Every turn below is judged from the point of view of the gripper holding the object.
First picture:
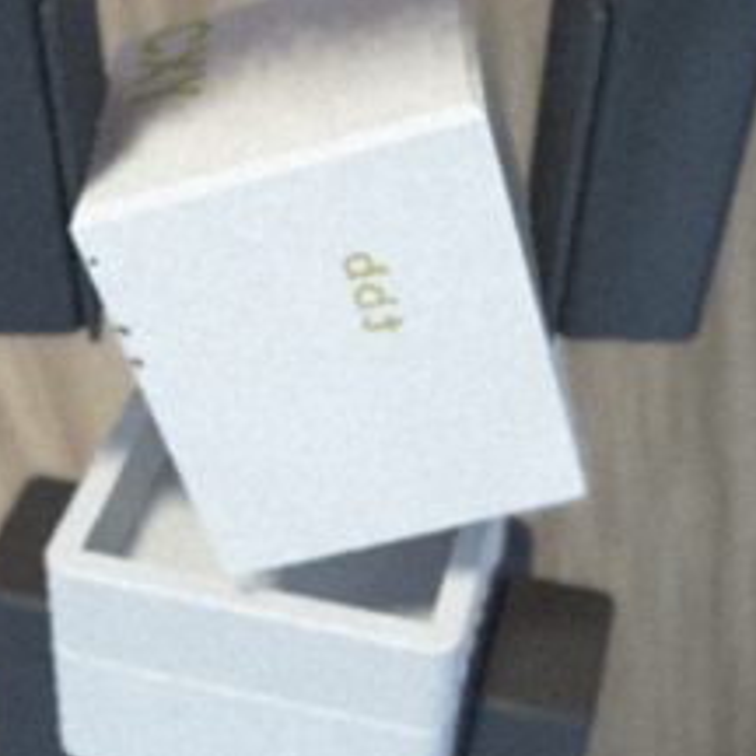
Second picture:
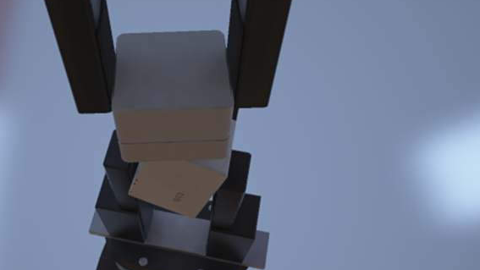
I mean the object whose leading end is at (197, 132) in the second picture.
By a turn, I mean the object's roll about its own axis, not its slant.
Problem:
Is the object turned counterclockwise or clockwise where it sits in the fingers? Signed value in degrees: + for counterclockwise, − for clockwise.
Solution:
0

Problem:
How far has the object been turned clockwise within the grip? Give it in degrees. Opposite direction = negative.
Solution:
0

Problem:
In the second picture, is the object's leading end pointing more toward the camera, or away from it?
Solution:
toward
